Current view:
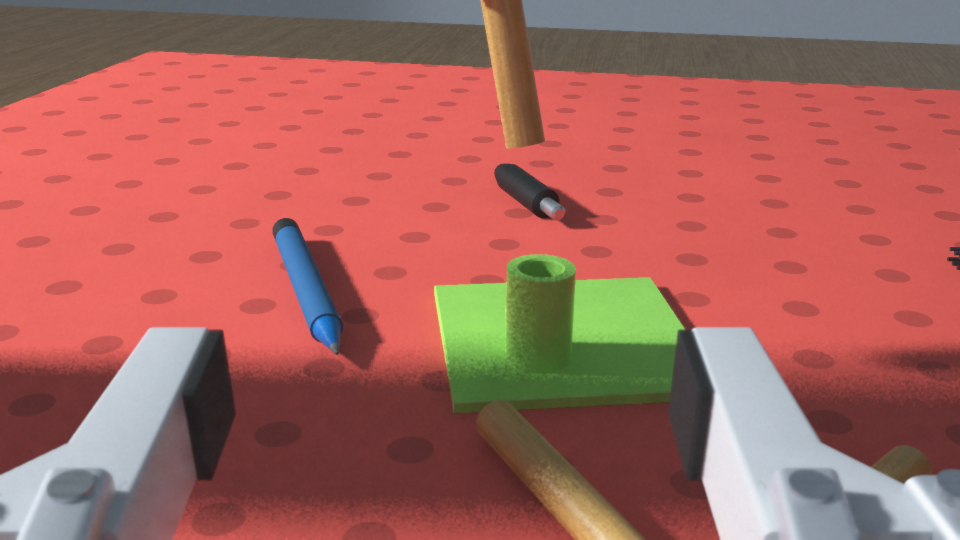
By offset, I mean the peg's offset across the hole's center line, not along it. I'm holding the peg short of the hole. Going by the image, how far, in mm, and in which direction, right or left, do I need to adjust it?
4.7 mm, right

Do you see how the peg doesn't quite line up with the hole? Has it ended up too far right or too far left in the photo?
It's ended up too far left.

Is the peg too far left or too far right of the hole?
left

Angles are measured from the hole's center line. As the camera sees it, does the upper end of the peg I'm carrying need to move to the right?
Yes

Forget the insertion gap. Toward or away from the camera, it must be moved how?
Toward the camera

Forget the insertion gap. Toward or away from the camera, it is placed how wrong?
Too far away from the camera

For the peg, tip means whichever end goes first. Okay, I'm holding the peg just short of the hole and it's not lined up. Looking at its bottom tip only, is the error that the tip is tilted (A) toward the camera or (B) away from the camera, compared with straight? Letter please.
A

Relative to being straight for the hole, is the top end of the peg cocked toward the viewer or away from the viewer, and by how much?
Away from the viewer, 10°
